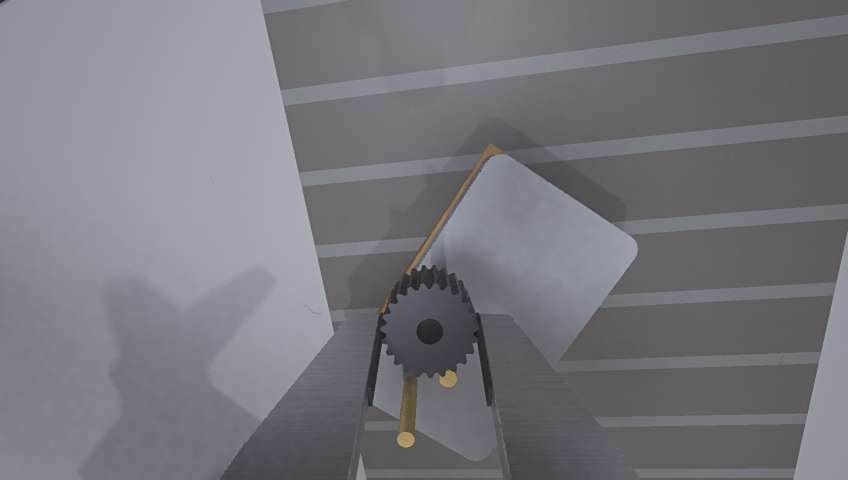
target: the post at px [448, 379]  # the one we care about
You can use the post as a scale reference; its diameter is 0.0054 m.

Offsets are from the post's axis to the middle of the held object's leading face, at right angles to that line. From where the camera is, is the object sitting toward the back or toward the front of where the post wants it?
front
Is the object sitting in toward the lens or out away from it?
in
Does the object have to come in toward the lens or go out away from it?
out
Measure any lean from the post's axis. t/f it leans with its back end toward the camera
true
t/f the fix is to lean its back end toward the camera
false
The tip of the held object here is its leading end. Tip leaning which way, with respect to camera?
Away from the camera.
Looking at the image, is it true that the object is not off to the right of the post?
Yes
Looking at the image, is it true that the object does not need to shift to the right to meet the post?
No
